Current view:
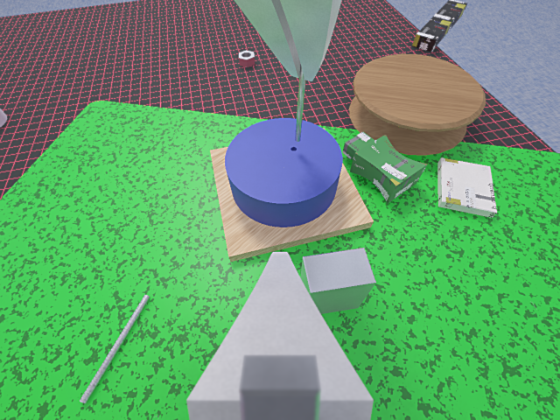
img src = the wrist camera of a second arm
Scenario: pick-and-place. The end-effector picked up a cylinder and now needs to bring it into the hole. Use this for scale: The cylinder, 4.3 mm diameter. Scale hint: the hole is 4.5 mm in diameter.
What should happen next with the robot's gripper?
Swing the cylinder's tail end 2° left and 12° closer to the camera, pivoting on its tip. Shift the cylinder 3 mm left and 1 mm farther from the camera. Then push it straight in.
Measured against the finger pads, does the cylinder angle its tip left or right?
Right
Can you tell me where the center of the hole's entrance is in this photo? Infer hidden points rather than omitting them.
(293, 148)
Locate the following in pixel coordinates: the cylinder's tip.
(297, 140)
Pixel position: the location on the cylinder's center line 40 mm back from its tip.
(302, 85)
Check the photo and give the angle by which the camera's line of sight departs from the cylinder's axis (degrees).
60°
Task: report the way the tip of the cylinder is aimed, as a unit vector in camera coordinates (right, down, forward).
[-0.03, 0.72, 0.69]
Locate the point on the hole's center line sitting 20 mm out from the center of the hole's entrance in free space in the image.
(294, 128)
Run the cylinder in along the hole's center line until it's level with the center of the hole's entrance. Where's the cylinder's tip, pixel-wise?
(297, 149)
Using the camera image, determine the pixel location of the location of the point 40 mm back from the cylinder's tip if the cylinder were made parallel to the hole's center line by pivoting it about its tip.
(299, 91)
